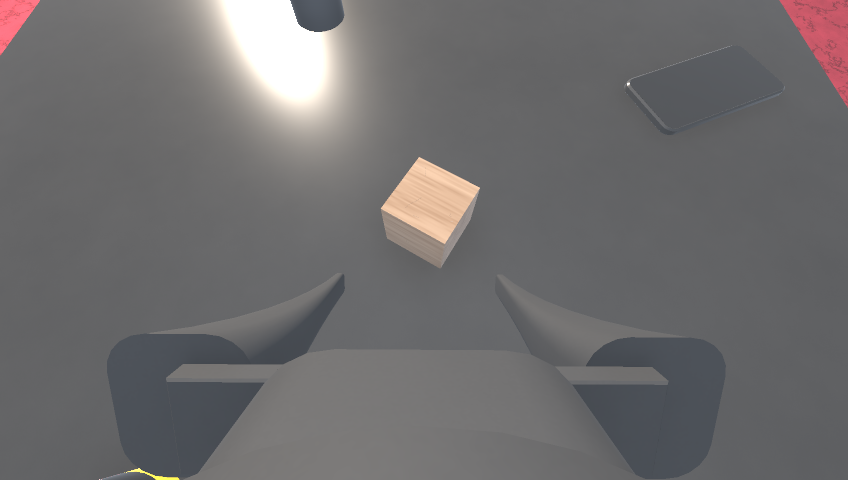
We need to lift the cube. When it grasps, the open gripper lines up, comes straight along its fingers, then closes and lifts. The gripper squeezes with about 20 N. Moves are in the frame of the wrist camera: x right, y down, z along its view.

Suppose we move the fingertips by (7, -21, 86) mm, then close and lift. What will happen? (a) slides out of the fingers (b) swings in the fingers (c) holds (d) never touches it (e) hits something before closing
a

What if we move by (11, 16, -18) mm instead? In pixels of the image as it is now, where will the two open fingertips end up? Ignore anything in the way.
(360, 325) and (529, 326)

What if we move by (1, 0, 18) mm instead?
(354, 277) and (490, 279)

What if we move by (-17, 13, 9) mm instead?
(313, 305) and (456, 306)

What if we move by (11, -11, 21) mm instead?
(373, 255) and (507, 256)

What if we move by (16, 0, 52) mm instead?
(390, 271) and (503, 272)

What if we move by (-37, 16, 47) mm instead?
(301, 299) and (418, 300)

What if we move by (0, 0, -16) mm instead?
(335, 286) and (503, 288)

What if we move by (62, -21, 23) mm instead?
(468, 238) and (600, 239)
